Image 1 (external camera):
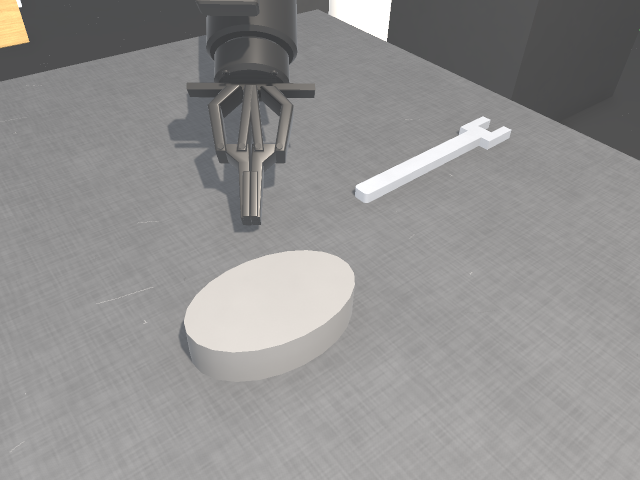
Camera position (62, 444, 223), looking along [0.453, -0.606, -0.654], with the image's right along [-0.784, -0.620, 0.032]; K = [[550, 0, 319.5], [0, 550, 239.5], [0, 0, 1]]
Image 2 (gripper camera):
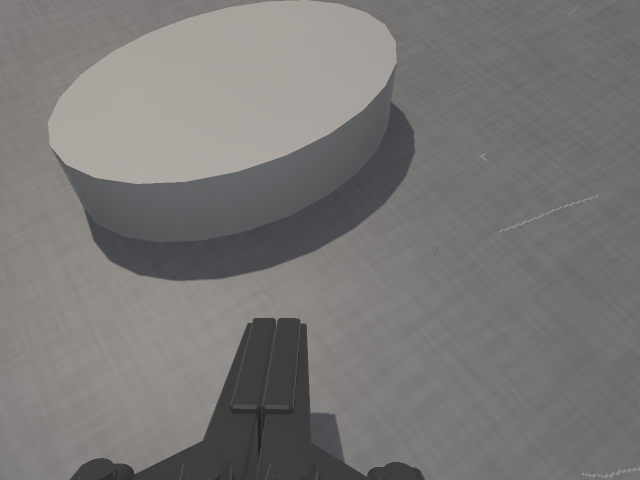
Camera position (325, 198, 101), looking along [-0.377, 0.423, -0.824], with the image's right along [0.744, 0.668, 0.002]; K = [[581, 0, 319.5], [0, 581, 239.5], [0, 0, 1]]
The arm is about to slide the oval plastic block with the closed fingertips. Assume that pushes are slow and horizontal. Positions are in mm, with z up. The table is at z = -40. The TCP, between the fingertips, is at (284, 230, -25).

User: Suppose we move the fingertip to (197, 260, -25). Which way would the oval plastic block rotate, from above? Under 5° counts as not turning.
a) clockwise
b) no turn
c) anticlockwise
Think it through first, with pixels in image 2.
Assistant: The push goes from (277, 366) to (143, 117).
In image 2, it goes mostly up.
The center of mass is at (237, 113). Projected to the push's height, it's at (236, 108).
The push's line passes left of the center of mass.
Pushing up, left of the center of mass, turns it clockwise.
Answer: a

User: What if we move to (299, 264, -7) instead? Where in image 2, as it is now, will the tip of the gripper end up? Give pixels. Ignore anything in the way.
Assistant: (431, 268)

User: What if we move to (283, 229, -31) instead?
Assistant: (274, 377)

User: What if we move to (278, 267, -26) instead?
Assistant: (360, 254)
